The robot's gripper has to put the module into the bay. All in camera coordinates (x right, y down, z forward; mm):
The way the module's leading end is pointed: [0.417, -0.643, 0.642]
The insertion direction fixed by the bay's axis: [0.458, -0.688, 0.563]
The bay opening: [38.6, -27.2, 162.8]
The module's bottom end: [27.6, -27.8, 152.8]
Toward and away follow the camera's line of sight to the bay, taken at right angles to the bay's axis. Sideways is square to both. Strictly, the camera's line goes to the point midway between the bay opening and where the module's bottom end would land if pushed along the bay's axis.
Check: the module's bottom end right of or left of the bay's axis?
left
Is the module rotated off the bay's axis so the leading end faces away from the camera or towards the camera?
away
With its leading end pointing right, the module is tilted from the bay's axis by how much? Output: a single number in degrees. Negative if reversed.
-1
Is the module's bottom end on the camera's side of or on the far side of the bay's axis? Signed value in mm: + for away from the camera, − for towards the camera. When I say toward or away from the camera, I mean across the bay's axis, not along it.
-6
